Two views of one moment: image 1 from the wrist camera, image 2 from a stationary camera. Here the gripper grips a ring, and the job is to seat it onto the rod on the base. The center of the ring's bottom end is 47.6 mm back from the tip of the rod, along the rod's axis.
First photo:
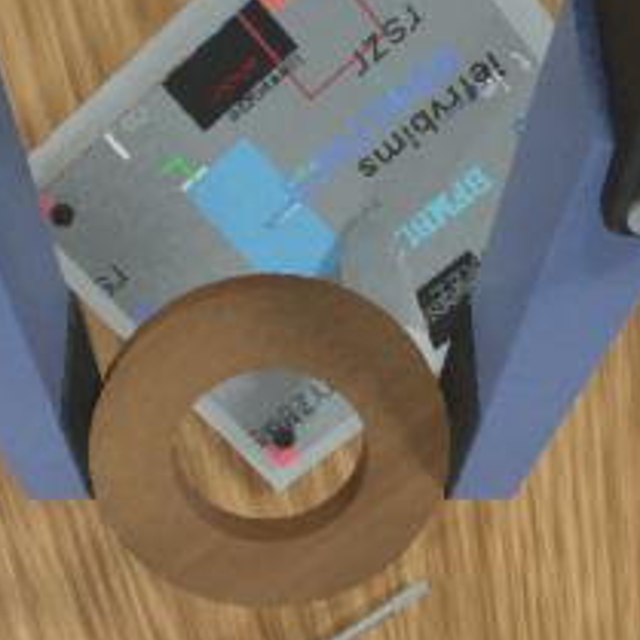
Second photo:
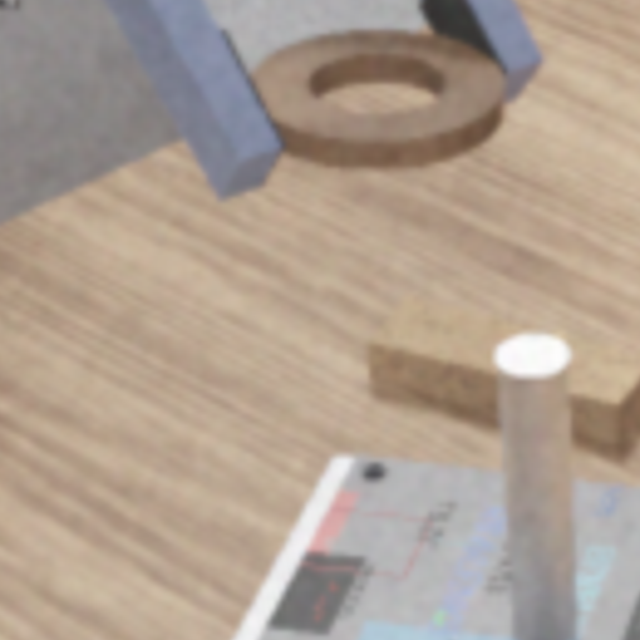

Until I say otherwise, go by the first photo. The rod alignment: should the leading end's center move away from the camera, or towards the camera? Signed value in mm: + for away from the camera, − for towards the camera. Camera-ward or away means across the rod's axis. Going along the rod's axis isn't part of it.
14

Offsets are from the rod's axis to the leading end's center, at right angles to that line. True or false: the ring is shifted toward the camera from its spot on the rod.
True

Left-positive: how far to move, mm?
-18 mm

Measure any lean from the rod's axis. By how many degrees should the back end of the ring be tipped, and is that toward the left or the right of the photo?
3°, toward the left.

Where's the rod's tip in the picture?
(395, 360)

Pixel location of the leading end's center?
(268, 437)

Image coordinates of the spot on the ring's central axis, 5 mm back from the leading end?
(271, 458)

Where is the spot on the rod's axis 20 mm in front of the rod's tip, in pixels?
(409, 418)

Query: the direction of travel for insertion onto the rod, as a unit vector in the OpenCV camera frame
[0.00, -0.46, 0.89]

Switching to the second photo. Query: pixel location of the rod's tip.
(532, 355)

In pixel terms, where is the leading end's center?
(378, 113)

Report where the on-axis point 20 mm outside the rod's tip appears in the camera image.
(527, 253)

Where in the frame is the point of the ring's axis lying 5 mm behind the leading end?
(377, 84)

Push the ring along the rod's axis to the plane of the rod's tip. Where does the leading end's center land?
(397, 364)

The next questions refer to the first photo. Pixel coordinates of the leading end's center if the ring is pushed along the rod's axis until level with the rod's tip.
(269, 292)

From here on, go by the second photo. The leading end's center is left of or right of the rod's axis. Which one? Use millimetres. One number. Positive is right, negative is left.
-23
